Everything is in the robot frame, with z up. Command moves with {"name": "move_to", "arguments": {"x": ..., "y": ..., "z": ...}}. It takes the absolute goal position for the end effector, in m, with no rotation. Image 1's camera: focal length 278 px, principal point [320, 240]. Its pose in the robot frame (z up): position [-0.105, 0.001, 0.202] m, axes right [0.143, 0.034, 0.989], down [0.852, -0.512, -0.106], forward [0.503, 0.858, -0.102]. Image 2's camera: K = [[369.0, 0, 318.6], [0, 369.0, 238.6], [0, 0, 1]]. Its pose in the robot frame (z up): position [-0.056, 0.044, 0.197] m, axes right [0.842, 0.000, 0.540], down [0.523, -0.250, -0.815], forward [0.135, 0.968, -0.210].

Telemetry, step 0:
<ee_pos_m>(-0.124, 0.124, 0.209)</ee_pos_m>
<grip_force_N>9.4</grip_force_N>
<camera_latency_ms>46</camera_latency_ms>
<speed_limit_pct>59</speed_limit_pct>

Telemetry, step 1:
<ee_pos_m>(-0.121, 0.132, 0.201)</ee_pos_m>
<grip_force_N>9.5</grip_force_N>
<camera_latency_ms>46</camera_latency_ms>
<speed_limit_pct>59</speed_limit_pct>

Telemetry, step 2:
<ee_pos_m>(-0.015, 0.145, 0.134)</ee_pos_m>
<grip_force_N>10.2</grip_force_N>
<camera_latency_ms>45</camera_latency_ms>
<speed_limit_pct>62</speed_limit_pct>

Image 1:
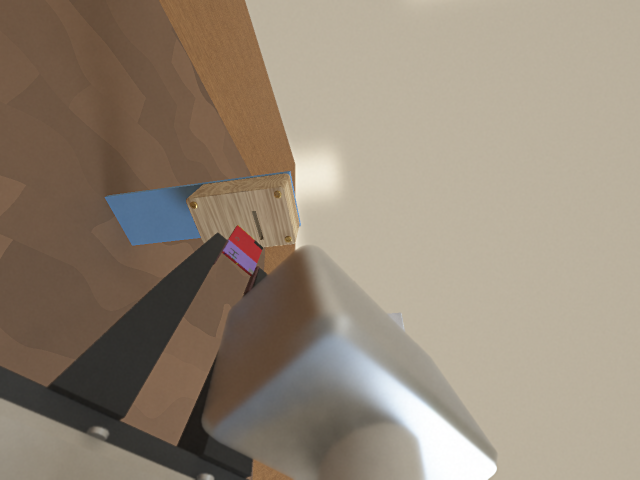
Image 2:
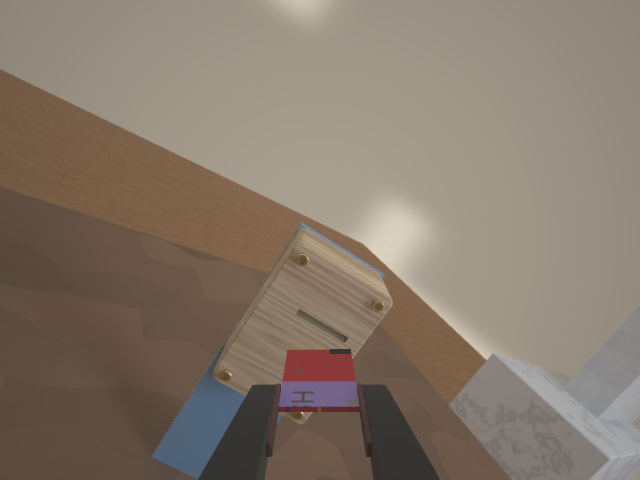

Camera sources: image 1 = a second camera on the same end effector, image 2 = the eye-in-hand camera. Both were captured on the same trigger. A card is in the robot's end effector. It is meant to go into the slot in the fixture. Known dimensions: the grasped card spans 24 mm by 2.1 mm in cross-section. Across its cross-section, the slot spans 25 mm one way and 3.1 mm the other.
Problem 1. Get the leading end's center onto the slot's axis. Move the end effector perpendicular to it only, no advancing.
{"name": "move_to", "arguments": {"x": -0.014, "y": 0.145, "z": 0.136}}
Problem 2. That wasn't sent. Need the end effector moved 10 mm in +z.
{"name": "move_to", "arguments": {"x": -0.015, "y": 0.145, "z": 0.144}}
